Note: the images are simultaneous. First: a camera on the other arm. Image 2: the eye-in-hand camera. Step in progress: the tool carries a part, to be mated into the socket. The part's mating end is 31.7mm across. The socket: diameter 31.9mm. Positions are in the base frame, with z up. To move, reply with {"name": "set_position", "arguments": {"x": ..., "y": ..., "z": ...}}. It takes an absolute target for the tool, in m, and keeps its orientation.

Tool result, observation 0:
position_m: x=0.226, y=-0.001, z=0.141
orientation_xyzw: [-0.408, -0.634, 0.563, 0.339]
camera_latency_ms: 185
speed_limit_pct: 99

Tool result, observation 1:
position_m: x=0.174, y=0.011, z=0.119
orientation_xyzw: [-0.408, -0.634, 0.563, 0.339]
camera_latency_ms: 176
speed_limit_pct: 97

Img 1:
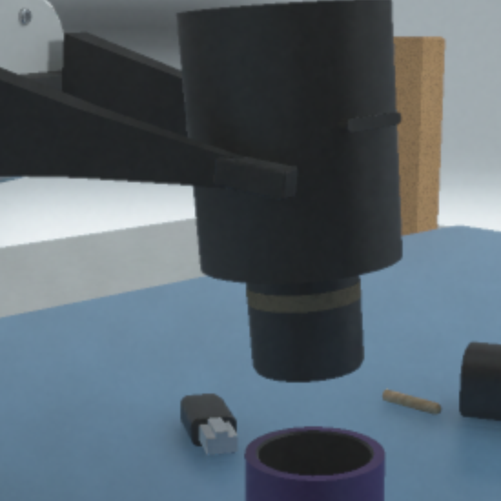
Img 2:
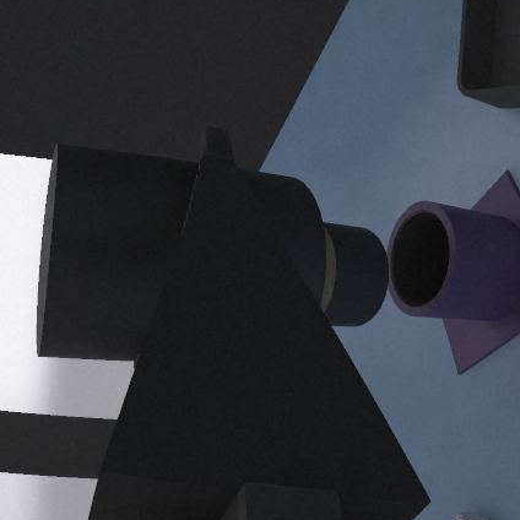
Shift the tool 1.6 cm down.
{"name": "set_position", "arguments": {"x": 0.174, "y": 0.011, "z": 0.103}}
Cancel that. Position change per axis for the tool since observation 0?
x=-0.052, y=0.012, z=-0.022
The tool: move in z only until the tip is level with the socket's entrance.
{"name": "set_position", "arguments": {"x": 0.174, "y": 0.011, "z": 0.096}}
